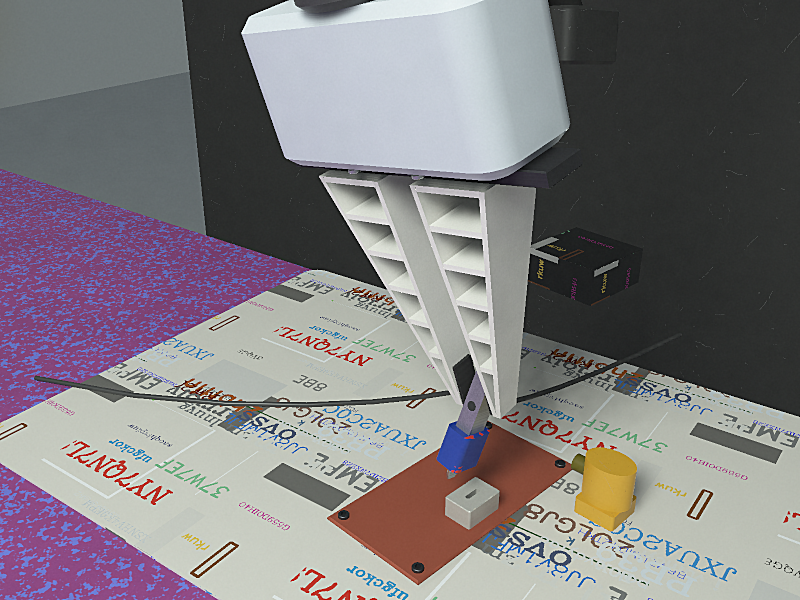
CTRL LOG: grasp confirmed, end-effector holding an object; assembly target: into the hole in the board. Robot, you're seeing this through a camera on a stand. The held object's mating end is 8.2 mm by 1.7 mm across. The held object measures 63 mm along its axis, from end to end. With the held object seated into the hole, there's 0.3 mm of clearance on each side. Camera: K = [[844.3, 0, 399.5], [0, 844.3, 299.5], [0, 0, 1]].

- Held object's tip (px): (450, 477)
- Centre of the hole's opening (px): (472, 493)
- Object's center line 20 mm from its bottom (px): (464, 441)
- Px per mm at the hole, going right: 2.2
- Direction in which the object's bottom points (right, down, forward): [-0.28, 0.88, 0.38]
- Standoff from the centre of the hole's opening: 9 mm
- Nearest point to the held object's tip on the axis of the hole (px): (473, 478)
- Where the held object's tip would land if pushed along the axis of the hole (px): (450, 492)
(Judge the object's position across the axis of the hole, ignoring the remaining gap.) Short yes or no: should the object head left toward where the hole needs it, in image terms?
No
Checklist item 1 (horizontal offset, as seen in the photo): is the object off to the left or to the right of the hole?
Left
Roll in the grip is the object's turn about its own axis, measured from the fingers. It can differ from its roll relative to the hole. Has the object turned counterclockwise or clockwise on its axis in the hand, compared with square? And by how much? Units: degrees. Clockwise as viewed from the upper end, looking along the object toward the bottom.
4.5 deg counterclockwise
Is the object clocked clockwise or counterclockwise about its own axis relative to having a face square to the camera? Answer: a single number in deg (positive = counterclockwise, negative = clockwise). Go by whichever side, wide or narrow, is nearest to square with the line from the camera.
-29.5
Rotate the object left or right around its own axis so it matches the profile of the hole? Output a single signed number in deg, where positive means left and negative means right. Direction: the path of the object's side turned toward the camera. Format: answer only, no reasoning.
0.0
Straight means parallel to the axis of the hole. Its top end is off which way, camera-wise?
Away from the camera.
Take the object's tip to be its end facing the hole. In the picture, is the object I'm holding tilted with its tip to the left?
Yes
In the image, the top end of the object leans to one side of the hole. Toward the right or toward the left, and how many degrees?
Toward the right, 16.0°
